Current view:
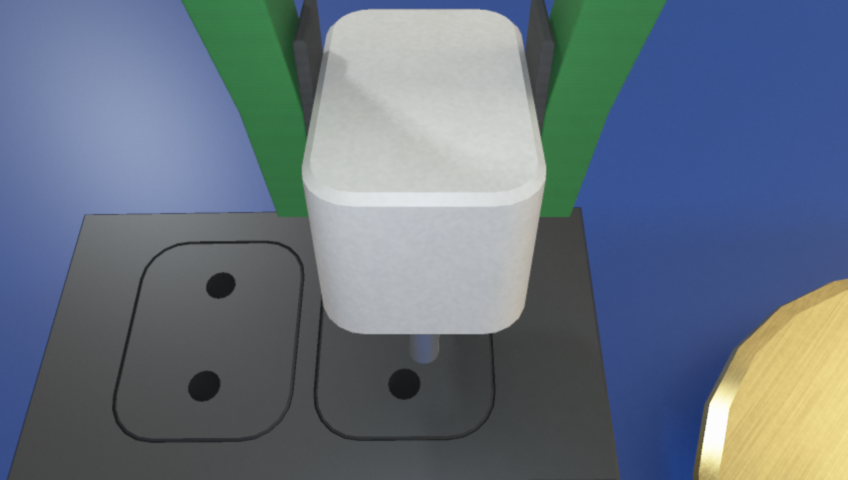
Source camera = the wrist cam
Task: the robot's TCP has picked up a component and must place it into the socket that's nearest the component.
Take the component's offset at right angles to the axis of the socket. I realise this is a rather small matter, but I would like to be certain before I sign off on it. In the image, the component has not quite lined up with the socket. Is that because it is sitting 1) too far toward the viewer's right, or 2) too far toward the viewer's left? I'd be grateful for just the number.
1
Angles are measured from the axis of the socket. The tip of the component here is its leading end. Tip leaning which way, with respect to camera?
Toward the camera.
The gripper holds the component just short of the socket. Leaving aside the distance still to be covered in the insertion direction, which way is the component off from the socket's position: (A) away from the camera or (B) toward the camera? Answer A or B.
B
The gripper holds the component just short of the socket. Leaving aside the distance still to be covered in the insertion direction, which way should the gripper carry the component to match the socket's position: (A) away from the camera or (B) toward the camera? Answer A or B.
A
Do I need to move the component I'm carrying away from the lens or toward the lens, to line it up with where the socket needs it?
I need to move it away from the lens.
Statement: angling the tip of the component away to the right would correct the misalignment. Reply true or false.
true
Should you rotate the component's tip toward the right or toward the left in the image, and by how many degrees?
Toward the right, 2°
